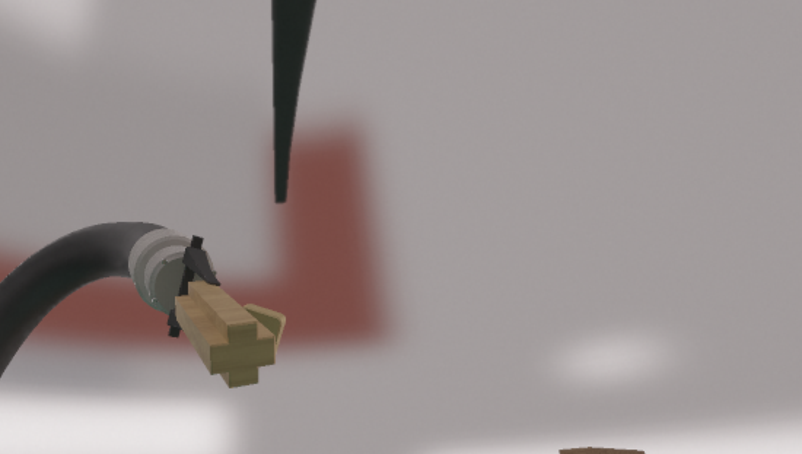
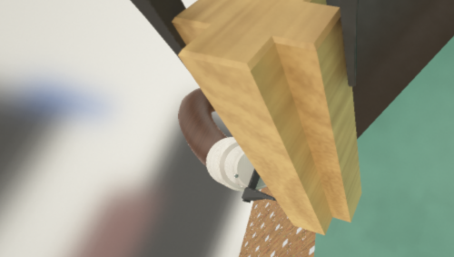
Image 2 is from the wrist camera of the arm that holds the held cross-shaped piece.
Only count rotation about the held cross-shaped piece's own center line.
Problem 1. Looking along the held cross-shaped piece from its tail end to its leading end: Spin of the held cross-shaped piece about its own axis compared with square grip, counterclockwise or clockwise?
Clockwise

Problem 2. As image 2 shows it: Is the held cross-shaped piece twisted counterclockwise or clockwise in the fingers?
Clockwise

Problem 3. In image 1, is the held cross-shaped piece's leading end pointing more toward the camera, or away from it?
Toward
